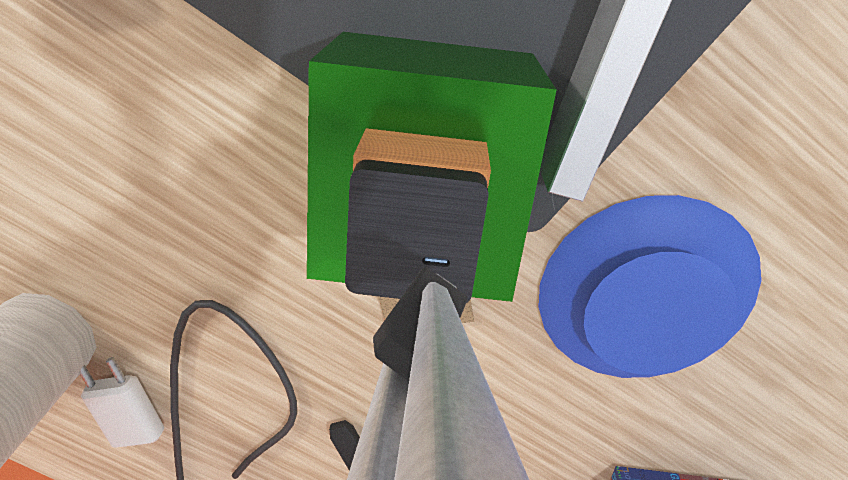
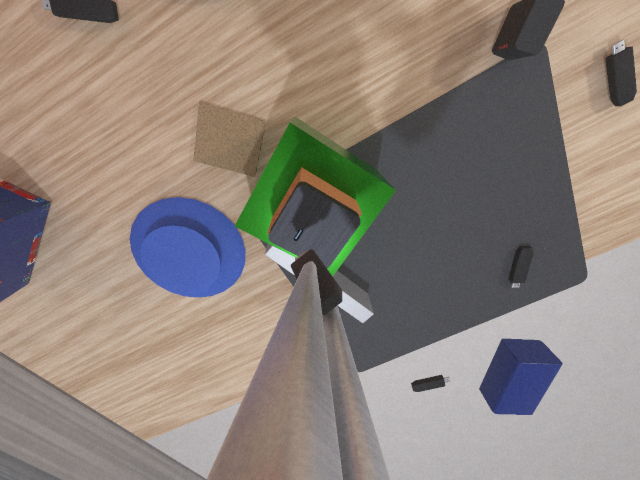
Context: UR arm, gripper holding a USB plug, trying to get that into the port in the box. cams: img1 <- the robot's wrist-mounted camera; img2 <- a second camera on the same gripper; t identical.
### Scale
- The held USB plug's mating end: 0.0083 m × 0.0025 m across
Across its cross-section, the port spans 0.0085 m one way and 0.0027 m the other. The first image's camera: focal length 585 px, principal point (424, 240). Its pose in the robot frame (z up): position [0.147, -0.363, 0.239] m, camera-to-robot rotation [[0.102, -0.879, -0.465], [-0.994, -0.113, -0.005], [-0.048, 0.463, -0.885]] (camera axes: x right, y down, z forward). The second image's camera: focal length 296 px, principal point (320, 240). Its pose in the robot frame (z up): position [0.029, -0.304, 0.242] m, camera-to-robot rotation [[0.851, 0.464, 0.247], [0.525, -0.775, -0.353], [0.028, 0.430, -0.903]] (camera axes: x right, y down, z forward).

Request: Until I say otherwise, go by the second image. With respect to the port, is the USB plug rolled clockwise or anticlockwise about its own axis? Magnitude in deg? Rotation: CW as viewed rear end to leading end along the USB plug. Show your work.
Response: Across its leading end, its midline runs from (295, 260) to (307, 251)
Matched to the port, that would run from (297, 262) to (305, 249)
So it's rolled about 26° clockwise
Final answer: 26° clockwise
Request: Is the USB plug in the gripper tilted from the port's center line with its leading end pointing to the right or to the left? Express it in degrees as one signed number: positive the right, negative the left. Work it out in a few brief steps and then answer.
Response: Leading end at (301, 255)
30 mm back along its center line: (317, 283)
If it were straight, that would be at (299, 288)
The difference has a component of 17.6 px to the right
At about 2.28 px/mm, that's 17.6 / 2.28 = 7.7 mm
Its rear end leans asin(7.7 / 30) = 15° that way, so its leading end points to the left
Final answer: -15
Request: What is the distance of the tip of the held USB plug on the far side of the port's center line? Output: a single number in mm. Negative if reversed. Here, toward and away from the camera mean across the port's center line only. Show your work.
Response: The second image: leading end at (301, 255), port at (298, 235)
The first image: leading end at (444, 283), port at (436, 262)
Let g be the gap along the axis, d the offset away from the second image's camera, and s the offset to the right in the second image
s ≈ 2.5 mm
In the second image it looks 10.8 mm out along the axis: 0.42 g + 0.91 d - 0.02 s = 10.8
In the first image it looks 5.6 mm out along the axis: 0.5 g - 0.33 d - 0.8 s = 5.6
Solving: g = 17.7 mm, d = 3.8 mm
Final answer: +3.8
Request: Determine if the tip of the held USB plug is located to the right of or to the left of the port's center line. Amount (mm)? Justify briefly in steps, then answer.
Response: Leading end at (301, 255), port at (298, 235)
Gap along the axis ≈ 17.8 mm
Pushed straight in, it lands at (302, 241)
Its miss has a component of 4.3 px to the right
Scale that way ≈ 1.73 px/mm
Offset = 4.3 / 1.73 = 2.5 mm
Final answer: 2.5 mm right
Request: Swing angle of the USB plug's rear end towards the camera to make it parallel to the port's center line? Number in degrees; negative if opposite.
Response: -5
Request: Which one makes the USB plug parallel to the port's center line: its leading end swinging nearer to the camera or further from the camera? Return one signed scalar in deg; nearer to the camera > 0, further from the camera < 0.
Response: +5
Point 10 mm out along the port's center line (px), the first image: (435, 279)
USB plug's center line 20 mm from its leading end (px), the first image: (428, 310)
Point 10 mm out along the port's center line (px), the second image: (297, 242)
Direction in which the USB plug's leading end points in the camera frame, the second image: [-0.29, -0.36, 0.89]
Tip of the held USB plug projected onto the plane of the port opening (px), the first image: (445, 251)
